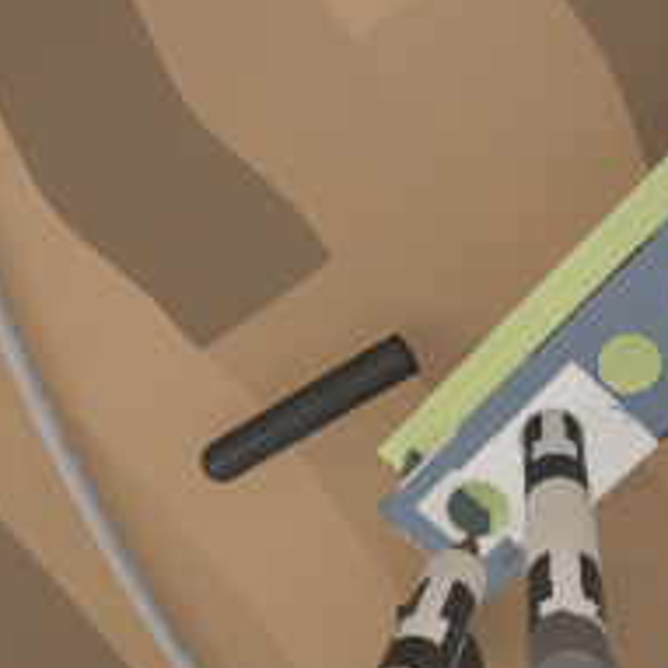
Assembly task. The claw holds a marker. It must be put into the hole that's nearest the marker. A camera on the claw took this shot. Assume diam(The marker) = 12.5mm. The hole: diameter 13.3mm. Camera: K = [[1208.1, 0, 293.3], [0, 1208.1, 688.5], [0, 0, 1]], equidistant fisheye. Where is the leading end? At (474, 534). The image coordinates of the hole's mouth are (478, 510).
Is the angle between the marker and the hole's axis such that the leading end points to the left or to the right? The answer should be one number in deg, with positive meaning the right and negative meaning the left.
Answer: 9

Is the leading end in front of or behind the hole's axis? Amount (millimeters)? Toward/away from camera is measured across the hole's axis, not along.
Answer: behind, 5 mm

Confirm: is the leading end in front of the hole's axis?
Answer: no

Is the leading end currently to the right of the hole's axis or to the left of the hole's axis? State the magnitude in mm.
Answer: left, 1 mm

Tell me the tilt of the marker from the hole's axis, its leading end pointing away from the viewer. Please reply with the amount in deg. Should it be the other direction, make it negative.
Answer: 1

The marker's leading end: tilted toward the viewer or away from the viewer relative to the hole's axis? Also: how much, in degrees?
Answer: away, 1°

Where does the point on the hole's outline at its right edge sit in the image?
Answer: (509, 512)

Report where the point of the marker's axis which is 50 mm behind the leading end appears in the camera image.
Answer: (423, 652)

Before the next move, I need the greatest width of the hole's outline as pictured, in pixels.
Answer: 62 px

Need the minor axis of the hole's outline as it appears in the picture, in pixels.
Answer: 55 px

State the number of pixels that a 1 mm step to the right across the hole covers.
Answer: 4.7

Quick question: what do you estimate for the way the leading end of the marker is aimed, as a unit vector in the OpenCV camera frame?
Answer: [0.31, -0.53, 0.79]

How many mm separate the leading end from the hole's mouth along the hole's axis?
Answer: 1 mm

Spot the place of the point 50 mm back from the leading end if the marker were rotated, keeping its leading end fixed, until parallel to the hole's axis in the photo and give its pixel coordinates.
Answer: (466, 661)

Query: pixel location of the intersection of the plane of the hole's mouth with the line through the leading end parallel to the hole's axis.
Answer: (474, 531)
